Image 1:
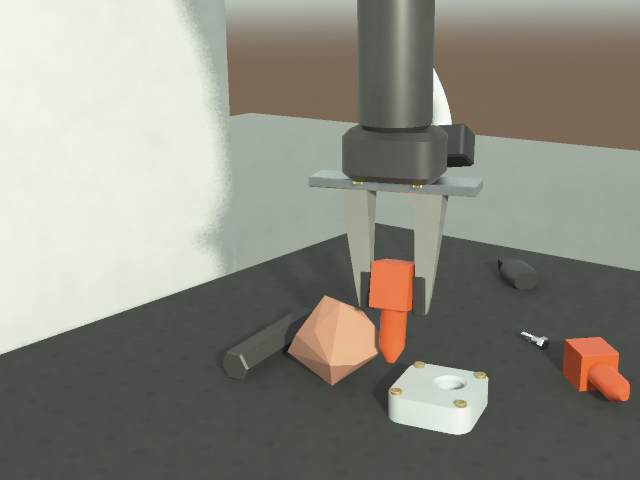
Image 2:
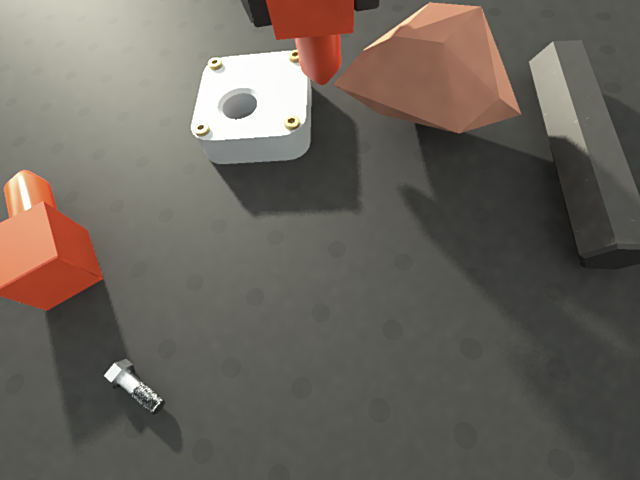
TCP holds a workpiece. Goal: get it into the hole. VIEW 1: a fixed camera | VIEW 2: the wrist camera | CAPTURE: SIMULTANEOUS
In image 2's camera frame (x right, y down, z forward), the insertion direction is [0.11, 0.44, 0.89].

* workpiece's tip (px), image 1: (390, 361)
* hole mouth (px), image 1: (450, 382)
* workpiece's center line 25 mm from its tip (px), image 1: (393, 320)
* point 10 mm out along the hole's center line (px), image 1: (450, 366)
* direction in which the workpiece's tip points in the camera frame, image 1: [-0.06, 0.99, 0.09]
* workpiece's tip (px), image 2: (322, 79)
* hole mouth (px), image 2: (238, 103)
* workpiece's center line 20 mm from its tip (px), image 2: (317, 40)
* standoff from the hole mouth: 7.2 mm
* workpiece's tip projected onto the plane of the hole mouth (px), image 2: (323, 94)
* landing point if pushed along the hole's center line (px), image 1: (390, 372)
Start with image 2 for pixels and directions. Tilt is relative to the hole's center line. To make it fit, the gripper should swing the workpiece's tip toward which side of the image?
Left
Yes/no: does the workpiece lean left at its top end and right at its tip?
yes
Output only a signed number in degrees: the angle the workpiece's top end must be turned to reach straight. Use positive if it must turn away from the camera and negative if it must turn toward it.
12
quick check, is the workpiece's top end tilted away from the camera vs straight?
no
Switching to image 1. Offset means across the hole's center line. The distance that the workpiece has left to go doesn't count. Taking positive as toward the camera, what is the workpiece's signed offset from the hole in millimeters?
-10.5 mm
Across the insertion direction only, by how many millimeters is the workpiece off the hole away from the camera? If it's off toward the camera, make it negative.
+10.5 mm
